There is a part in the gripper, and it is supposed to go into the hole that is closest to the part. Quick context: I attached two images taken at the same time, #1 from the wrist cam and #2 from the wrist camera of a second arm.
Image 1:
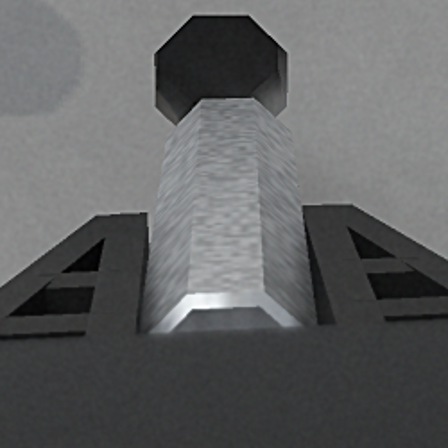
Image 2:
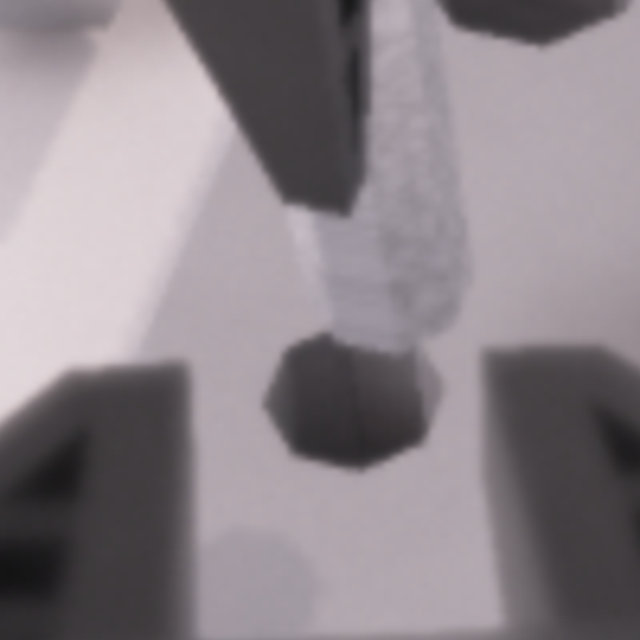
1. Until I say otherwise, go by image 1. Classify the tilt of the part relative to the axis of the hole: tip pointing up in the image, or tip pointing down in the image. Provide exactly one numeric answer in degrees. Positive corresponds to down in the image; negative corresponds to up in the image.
1
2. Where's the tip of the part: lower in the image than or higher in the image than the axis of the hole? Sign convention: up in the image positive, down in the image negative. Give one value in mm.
-3.6
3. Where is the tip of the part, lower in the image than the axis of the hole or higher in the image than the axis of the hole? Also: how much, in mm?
3.6 mm lower
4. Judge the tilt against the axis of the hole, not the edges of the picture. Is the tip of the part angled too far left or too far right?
Too far right
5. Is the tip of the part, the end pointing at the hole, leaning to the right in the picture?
Yes
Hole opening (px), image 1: [221, 80]
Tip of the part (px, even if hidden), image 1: [230, 157]
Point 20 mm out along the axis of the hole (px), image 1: [226, 135]
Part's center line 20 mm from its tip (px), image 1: [229, 224]
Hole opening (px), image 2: [354, 395]
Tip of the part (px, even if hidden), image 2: [390, 290]
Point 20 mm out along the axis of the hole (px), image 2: [331, 229]
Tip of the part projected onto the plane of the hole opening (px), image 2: [403, 402]
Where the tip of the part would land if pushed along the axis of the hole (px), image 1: [226, 117]
